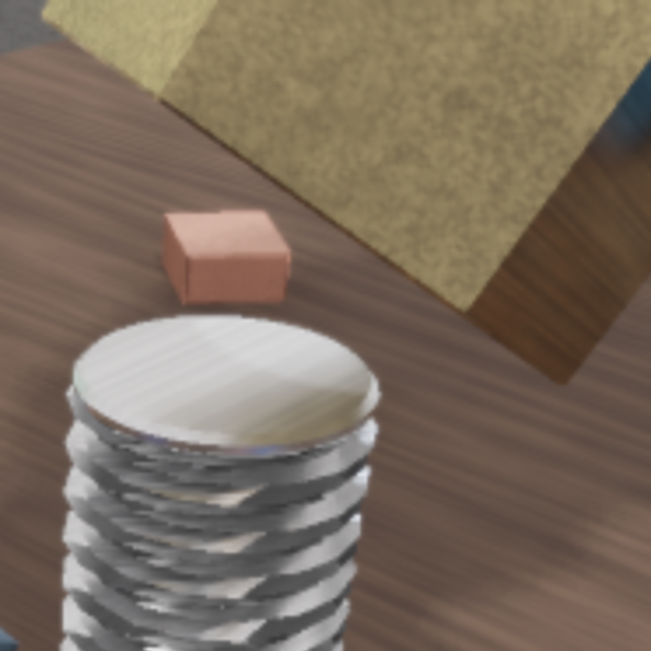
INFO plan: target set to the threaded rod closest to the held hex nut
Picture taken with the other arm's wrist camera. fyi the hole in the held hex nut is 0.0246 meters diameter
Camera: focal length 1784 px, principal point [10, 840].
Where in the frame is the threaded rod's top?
[225, 371]
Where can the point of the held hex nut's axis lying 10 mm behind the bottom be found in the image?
[394, 73]
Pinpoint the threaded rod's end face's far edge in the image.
[233, 317]
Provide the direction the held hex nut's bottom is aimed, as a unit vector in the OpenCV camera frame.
[-0.54, 0.76, 0.36]
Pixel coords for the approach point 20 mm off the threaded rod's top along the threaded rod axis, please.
[251, 93]
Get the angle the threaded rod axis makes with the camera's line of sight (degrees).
67°
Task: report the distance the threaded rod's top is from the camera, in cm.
14.0 cm
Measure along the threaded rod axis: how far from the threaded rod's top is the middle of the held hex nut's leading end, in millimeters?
13.5 mm
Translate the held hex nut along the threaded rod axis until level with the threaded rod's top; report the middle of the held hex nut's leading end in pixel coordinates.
[283, 390]
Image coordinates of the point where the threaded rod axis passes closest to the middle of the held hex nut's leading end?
[242, 189]
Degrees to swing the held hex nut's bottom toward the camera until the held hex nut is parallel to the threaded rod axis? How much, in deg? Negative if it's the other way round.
-17
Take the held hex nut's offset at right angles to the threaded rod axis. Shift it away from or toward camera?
Away
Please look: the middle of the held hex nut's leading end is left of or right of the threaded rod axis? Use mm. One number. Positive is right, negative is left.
+4.4
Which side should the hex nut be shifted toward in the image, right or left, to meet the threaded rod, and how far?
Left, 4.4 mm
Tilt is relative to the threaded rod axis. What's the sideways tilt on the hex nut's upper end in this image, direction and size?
Right, 30°
